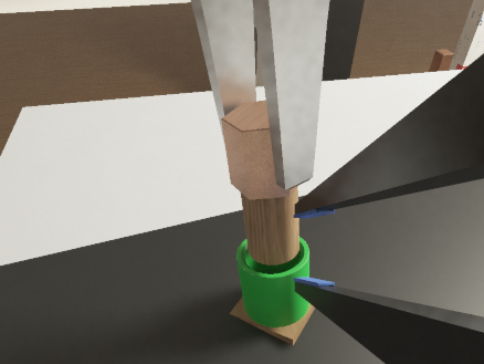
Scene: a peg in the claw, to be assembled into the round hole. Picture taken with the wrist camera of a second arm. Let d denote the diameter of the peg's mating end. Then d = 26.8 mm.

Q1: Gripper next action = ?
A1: It's lined up and straight, so guide it straight in.
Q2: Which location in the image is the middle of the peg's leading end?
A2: (273, 250)
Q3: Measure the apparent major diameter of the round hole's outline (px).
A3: 56 px
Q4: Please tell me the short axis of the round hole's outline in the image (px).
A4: 37 px
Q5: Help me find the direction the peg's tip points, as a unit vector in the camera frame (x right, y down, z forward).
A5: [0.13, 0.76, 0.64]
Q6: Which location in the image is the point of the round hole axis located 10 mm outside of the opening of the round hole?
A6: (271, 237)
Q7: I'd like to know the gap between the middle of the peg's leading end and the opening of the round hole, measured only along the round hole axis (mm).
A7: 1.2 mm
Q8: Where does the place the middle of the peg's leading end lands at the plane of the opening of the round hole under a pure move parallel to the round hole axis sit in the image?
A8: (273, 251)
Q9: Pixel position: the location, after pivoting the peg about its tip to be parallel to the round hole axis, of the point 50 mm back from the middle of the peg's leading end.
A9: (267, 165)
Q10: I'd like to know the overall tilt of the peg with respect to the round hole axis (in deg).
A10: 0.1°
